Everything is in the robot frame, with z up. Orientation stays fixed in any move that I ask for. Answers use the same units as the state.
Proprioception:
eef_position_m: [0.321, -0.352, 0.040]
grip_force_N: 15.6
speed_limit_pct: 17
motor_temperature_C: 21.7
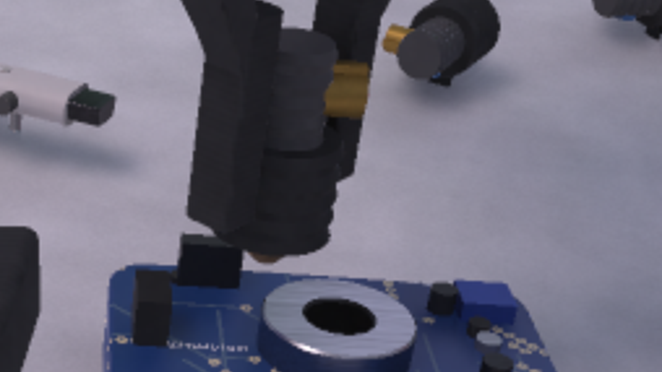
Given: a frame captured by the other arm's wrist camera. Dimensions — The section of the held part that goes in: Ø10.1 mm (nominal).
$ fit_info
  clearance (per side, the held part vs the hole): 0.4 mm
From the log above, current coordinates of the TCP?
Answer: [0.321, -0.352, 0.040]
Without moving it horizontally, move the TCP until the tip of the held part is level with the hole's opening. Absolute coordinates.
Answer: [0.321, -0.352, 0.032]
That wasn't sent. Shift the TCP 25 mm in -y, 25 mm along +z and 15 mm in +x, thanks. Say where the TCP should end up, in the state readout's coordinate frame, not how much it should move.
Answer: [0.336, -0.377, 0.065]
